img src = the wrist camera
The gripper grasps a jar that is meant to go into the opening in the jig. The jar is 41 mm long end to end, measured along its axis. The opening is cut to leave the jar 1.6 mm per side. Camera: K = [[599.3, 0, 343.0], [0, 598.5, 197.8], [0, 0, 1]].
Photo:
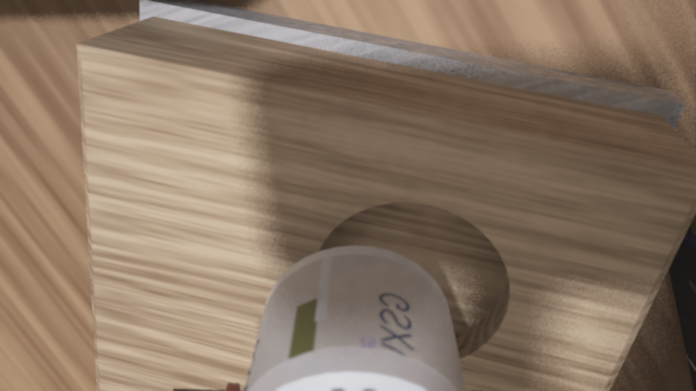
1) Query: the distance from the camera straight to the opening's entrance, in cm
9.6 cm
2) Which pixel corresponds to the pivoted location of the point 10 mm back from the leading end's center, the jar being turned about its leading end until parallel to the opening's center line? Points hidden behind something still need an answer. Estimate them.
(344, 361)
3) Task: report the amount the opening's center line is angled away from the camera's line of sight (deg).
35
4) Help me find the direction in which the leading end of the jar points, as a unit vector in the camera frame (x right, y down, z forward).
[0.03, -0.44, 0.90]
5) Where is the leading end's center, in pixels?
(356, 317)
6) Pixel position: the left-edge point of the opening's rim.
(313, 268)
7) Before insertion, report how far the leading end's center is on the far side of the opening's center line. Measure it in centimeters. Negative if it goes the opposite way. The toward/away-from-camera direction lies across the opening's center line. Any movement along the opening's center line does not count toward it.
0.26
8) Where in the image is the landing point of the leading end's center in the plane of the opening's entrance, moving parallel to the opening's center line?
(363, 293)
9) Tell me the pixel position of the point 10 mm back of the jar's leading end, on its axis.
(355, 362)
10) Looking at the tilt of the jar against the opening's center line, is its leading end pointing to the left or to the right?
Left
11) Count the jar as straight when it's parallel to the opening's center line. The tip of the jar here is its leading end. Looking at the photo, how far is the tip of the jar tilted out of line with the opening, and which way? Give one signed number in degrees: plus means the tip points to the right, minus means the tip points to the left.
-9°
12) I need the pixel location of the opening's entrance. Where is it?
(408, 290)
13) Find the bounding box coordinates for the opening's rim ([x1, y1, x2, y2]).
[313, 203, 508, 366]
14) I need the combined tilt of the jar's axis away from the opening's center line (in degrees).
9
